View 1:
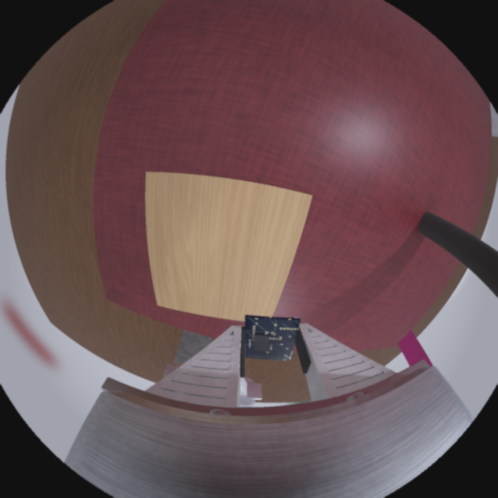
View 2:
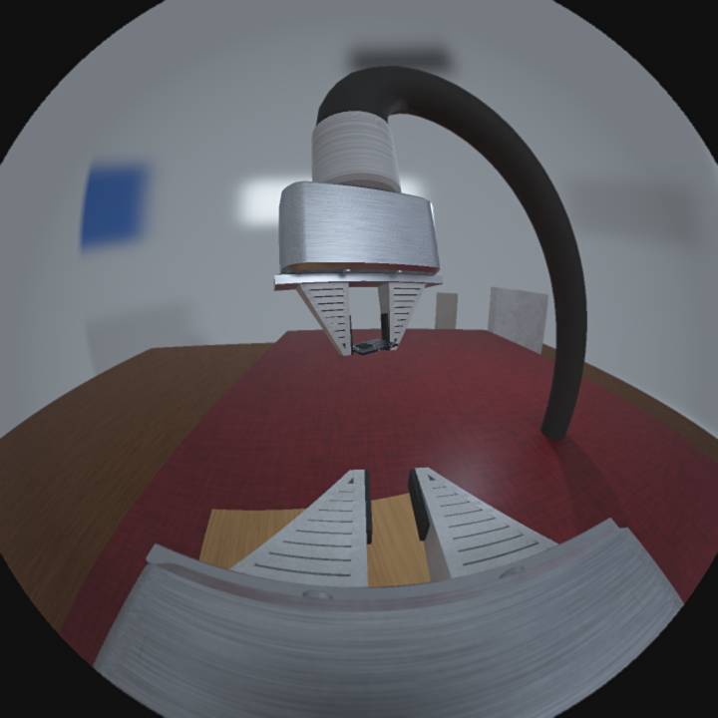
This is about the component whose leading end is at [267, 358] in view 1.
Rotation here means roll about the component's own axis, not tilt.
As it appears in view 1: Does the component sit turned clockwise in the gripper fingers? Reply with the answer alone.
Yes

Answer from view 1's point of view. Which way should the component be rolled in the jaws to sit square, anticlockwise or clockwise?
Anticlockwise

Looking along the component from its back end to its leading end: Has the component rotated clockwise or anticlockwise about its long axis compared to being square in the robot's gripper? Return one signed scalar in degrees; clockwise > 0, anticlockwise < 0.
8

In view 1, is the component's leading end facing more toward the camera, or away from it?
Away

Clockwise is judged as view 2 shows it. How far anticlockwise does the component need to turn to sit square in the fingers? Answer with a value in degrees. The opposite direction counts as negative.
-8
